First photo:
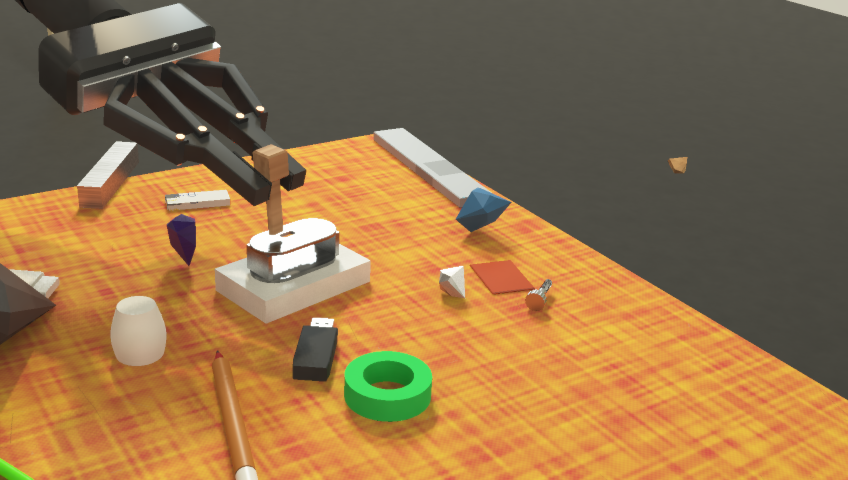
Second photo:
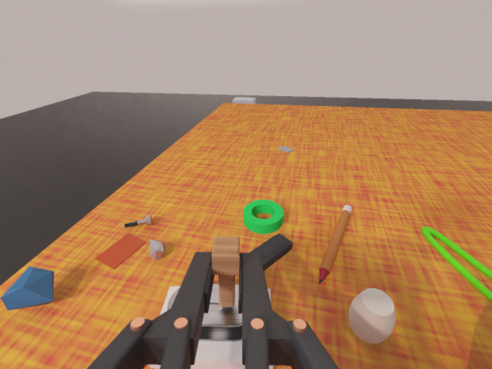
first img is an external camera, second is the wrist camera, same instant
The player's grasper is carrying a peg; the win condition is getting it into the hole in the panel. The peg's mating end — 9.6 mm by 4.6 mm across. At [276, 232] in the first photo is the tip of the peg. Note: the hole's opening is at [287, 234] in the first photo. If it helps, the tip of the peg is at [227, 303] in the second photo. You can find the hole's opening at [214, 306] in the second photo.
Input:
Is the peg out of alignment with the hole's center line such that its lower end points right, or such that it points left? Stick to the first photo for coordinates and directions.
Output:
Right
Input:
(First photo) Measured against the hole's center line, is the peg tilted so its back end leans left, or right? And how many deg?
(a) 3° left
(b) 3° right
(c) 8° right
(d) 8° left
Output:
a
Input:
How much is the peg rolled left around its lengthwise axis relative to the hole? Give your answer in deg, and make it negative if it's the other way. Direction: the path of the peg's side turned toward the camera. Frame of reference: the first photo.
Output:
-3
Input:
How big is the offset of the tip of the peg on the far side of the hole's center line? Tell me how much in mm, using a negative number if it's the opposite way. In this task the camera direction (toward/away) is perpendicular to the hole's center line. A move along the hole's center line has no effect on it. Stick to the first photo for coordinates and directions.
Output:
-5.0
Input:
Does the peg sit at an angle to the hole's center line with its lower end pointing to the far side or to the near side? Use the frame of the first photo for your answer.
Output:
Far side
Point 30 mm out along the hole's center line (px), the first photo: [287, 186]
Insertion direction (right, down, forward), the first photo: [-0.05, 0.90, 0.44]
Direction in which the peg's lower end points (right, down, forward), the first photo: [0.00, 0.88, 0.48]
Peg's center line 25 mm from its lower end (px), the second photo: [226, 277]
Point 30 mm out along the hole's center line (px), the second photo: [209, 275]
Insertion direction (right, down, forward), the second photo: [0.03, 0.84, 0.54]
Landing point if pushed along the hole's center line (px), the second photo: [227, 306]
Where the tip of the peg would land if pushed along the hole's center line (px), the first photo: [276, 238]
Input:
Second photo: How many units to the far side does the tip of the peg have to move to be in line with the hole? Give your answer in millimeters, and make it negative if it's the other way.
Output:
2.2
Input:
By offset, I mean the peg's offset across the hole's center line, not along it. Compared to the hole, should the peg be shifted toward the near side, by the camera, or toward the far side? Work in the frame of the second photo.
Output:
Toward the far side, 2.2 mm.
